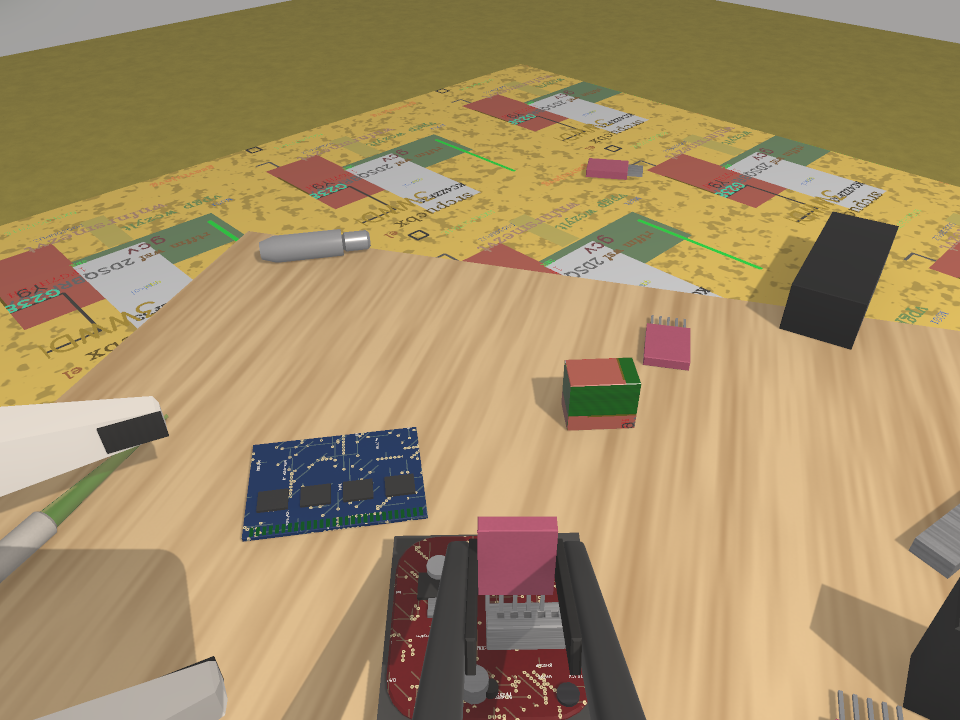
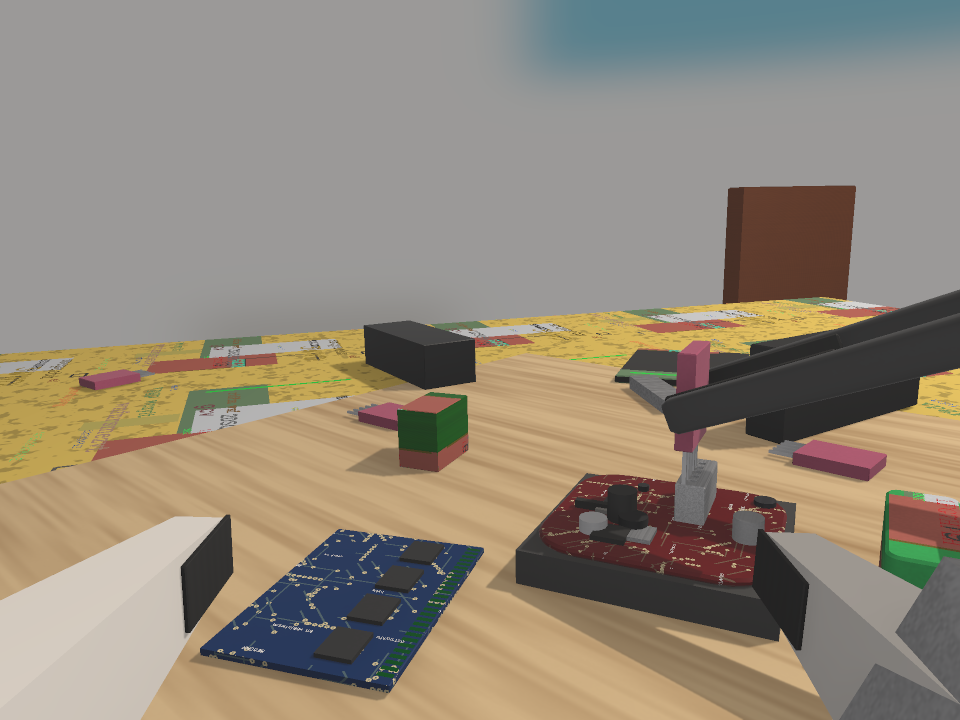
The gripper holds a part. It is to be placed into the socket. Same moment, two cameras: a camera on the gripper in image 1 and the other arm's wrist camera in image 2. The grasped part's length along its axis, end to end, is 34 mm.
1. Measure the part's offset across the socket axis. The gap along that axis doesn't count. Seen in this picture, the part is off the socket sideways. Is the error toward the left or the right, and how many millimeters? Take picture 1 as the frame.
Toward the left, 3.4 mm
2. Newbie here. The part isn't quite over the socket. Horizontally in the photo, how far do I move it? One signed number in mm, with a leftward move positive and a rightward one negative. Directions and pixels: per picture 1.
-3.4 mm
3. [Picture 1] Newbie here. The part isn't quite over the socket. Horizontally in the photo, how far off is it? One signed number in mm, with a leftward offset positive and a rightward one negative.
+3.4 mm
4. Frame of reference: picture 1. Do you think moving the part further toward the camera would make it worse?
No
